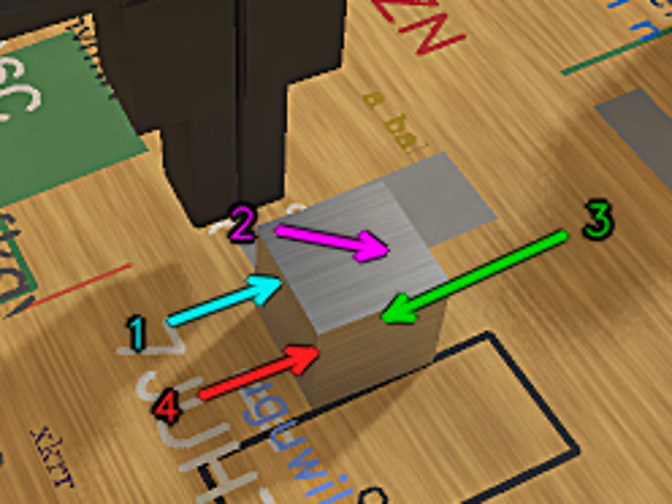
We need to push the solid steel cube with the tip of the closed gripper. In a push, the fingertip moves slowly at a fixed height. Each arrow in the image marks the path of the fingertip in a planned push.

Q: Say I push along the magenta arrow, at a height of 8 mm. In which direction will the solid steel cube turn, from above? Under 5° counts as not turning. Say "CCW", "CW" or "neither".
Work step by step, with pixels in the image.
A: The push goes from (279, 230) to (382, 250).
In the image, it goes mostly right.
The center of mass is at (346, 296). Projected to the push's height, it's at (344, 315).
The push's line passes above the center of mass.
Pushing right, above the center of mass, turns it clockwise.
Answer: CW
